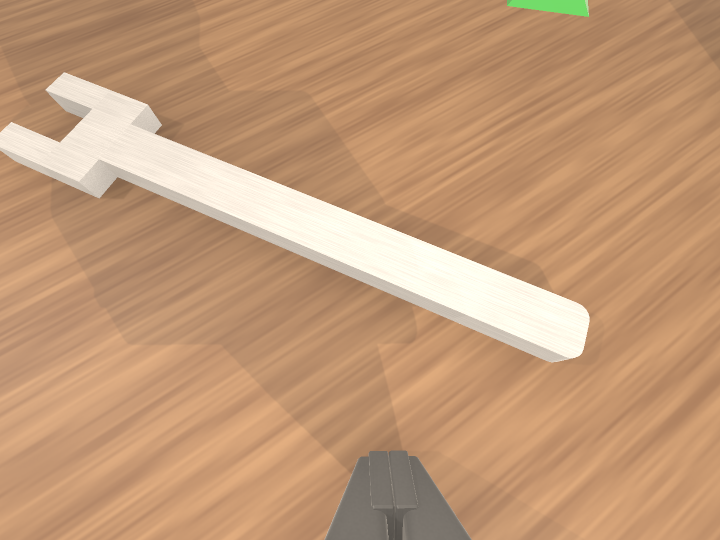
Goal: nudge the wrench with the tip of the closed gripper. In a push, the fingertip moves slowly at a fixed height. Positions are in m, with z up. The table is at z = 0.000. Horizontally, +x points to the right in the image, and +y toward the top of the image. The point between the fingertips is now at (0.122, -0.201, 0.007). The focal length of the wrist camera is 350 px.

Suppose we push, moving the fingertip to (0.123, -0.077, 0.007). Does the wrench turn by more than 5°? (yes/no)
yes

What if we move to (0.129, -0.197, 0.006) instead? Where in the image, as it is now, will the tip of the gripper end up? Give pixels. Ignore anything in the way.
(409, 462)

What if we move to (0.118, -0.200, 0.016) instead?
(378, 477)

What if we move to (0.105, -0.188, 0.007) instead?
(337, 431)
